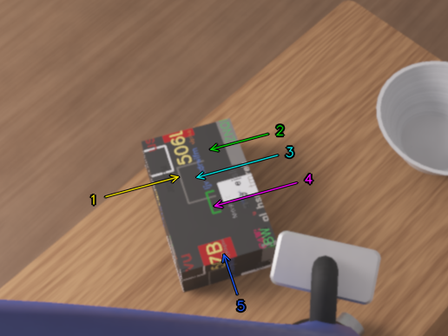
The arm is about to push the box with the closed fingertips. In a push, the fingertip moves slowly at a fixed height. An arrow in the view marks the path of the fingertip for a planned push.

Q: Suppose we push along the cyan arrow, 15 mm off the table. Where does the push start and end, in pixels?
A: From (277, 155) to (197, 177)

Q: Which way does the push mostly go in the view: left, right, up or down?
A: left

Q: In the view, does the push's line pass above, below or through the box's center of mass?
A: Above it

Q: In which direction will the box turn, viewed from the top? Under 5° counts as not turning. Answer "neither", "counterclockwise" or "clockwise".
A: counterclockwise
